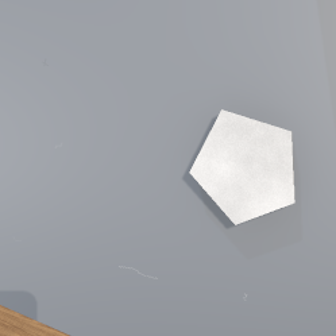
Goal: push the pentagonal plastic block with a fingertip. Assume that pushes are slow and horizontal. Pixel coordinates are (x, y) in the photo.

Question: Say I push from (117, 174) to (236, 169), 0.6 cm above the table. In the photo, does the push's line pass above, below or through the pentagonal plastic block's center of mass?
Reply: Through it

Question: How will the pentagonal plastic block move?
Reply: It slides along with almost no turn.
